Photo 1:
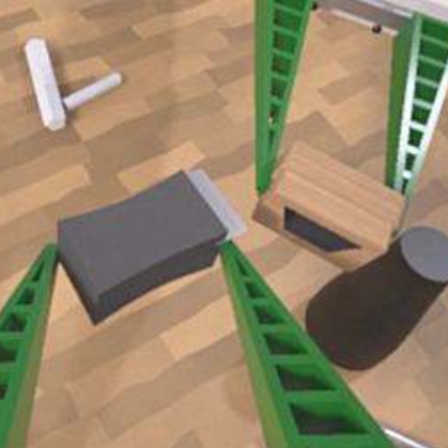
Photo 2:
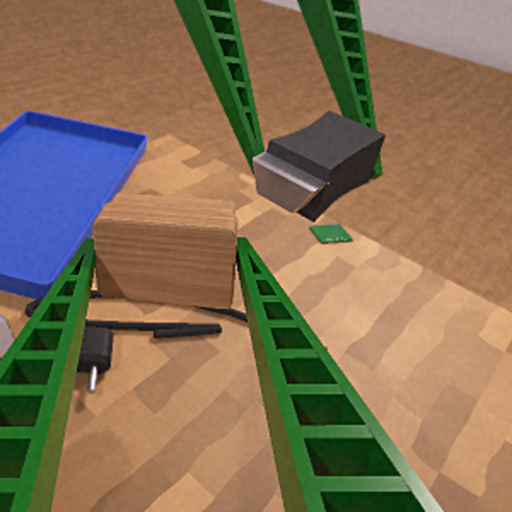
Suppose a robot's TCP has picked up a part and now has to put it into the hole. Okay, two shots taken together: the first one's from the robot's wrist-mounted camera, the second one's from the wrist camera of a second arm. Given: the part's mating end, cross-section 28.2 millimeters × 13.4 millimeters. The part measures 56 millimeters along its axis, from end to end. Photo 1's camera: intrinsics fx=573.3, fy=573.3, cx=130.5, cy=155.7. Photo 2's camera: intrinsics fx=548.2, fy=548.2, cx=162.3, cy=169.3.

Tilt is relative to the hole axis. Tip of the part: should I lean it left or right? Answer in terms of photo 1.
Left.

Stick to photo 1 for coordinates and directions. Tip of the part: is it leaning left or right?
Right.

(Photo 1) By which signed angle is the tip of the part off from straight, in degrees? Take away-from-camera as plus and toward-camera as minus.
+10°

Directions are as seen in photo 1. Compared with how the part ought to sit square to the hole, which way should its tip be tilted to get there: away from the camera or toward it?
Toward it

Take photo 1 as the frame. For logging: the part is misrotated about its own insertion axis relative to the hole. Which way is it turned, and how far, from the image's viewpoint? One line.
counterclockwise 10 degrees

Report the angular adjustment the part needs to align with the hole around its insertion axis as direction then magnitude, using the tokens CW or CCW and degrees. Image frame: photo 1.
CW 10

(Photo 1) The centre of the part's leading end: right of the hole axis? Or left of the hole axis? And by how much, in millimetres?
34.0 mm left

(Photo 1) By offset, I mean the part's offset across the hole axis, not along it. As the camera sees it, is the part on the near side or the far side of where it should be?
the near side

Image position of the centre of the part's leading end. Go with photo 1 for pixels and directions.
(220, 208)

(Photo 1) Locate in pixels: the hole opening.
(314, 233)

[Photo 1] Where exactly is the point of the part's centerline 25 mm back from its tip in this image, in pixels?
(160, 235)

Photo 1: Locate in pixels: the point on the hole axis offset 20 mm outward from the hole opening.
(297, 278)

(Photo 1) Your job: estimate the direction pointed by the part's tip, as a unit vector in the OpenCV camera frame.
[0.86, -0.34, 0.38]

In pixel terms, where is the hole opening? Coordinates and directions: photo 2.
(174, 230)

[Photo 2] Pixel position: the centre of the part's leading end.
(277, 189)

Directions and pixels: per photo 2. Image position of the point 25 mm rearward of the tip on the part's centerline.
(311, 168)

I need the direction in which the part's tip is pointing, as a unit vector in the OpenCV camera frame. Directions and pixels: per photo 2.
[-0.70, 0.32, -0.64]

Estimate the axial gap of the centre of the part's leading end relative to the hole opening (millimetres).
16.3

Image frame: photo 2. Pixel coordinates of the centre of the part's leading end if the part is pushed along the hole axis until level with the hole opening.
(277, 208)

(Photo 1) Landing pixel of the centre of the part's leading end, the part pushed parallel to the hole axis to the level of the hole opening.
(237, 172)
